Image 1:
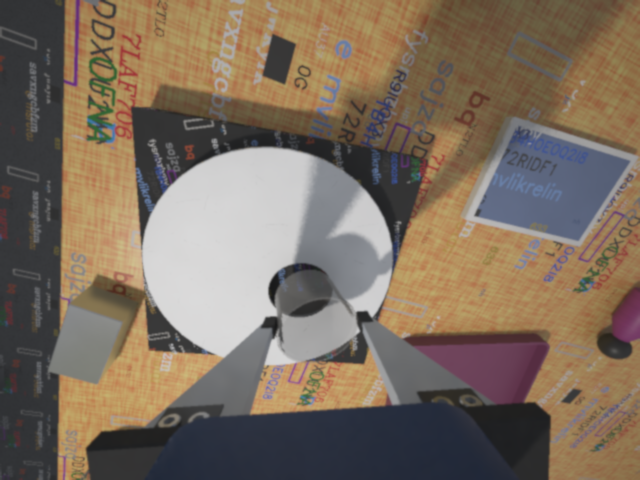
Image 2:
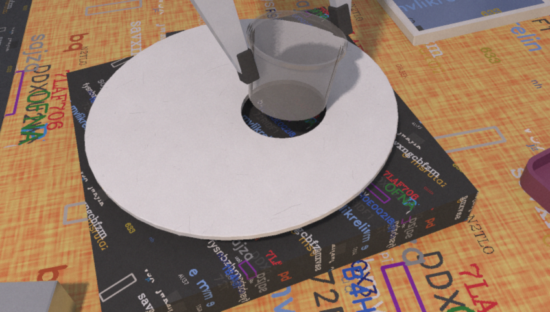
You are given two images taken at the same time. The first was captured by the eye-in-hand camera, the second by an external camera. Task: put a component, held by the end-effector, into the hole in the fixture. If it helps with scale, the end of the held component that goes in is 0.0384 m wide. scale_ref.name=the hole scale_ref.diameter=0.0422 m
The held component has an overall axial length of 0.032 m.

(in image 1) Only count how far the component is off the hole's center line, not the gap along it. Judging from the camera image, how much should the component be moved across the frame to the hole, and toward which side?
3 mm toward the left
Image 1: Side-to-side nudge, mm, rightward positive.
-3 mm
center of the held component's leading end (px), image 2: (287, 94)
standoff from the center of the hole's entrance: 0.6 cm
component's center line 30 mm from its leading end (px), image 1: (317, 329)
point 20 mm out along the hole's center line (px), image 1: (301, 310)
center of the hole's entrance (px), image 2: (283, 107)
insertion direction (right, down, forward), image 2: [0.05, 0.67, 0.74]
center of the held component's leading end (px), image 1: (305, 296)
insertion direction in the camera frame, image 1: [-0.09, -0.40, 0.91]
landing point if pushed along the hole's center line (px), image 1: (305, 290)
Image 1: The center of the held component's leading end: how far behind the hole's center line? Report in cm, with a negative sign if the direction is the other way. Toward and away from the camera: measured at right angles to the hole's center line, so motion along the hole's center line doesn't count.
-0.1
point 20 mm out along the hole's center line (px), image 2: (281, 75)
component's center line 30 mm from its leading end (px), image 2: (296, 40)
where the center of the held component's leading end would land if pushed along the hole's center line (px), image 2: (288, 104)
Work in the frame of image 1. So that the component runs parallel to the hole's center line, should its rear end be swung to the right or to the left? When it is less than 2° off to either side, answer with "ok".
left
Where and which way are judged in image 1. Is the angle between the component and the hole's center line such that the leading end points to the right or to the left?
left
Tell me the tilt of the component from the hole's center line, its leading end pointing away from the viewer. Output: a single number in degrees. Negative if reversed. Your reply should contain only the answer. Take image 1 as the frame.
-2
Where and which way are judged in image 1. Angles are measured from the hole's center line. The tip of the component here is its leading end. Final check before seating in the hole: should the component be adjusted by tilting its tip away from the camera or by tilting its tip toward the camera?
It should be adjusted by tilting its tip 2° away from the camera.
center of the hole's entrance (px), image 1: (300, 291)
